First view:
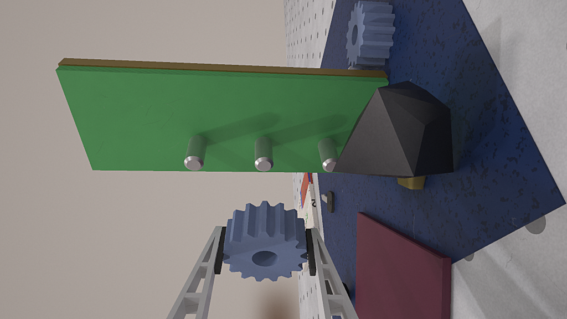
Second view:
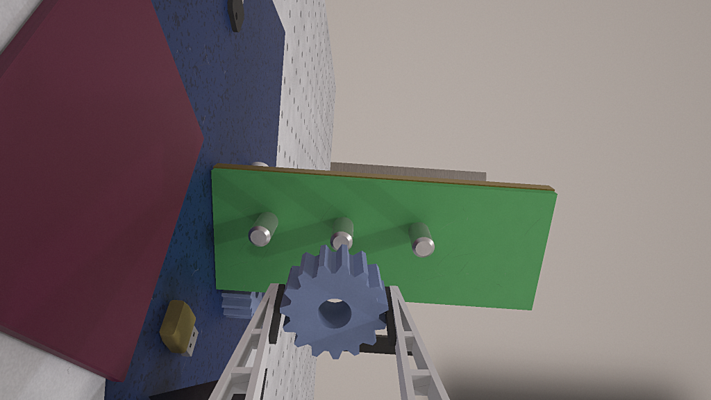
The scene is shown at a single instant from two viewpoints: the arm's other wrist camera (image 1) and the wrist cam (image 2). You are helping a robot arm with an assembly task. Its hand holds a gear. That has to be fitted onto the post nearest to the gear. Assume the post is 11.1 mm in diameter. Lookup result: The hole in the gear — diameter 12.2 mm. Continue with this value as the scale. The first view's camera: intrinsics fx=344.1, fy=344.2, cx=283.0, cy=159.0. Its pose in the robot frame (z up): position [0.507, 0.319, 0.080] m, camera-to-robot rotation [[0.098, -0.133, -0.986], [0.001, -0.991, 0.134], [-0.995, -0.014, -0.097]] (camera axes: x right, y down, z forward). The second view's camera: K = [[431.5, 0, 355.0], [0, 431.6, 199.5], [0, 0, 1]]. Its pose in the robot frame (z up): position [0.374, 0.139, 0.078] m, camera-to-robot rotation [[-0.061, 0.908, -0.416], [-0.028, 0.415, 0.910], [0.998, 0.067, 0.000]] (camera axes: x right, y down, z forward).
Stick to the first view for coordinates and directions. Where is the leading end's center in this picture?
(266, 227)
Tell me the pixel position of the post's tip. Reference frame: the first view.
(264, 166)
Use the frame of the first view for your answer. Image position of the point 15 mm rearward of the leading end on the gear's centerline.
(265, 253)
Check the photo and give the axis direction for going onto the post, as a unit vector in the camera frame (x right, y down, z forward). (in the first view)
[-0.07, -0.64, 0.77]
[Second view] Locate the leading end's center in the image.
(335, 288)
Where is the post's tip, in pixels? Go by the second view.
(341, 243)
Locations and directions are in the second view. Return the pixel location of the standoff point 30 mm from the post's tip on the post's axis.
(337, 271)
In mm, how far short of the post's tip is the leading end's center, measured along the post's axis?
46 mm
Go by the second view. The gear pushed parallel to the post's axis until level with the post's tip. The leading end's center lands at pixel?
(341, 241)
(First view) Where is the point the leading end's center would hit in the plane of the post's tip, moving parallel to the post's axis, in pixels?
(264, 167)
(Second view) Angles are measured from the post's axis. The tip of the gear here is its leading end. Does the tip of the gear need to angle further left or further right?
Further right
